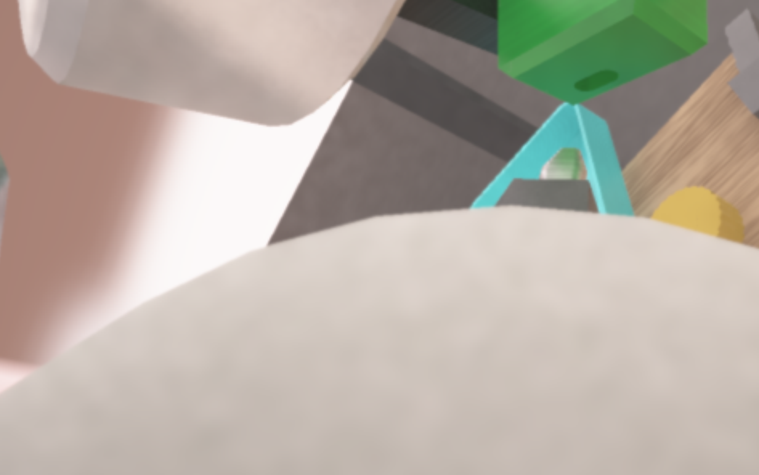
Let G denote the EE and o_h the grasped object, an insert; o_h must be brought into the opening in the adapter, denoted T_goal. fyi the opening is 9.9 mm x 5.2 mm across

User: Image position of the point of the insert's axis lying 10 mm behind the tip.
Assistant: (559,191)

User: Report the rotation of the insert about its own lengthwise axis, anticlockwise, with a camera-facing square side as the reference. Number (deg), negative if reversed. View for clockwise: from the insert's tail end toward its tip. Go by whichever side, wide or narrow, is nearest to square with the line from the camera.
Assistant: 23

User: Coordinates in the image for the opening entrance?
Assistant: (596,81)

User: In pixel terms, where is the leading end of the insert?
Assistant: (570,151)

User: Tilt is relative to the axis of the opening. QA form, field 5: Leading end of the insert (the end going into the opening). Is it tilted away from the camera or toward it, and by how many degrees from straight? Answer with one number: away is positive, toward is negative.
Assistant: 18°

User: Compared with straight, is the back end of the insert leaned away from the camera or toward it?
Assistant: Toward the camera

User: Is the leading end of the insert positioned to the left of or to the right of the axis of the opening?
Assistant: Left

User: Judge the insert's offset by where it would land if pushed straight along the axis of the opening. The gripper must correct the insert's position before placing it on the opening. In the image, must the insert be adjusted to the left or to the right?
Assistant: To the right

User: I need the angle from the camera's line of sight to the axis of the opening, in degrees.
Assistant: 63

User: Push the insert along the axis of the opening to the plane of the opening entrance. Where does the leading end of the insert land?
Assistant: (569,93)

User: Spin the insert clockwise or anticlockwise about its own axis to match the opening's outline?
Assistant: Anticlockwise

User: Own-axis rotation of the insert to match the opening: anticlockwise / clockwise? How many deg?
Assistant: 26 degrees anticlockwise

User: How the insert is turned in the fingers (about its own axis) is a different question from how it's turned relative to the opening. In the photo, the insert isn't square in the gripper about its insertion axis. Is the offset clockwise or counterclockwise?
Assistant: Counterclockwise

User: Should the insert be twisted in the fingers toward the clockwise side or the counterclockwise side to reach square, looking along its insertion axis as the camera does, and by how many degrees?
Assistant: the clockwise side, 19 degrees

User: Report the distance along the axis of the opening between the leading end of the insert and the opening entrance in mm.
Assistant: 12.4 mm

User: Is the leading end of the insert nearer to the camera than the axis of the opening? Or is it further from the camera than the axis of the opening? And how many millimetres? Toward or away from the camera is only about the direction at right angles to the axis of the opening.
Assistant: 4.5 mm further

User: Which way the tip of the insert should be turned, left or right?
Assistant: It should be turned to the left.
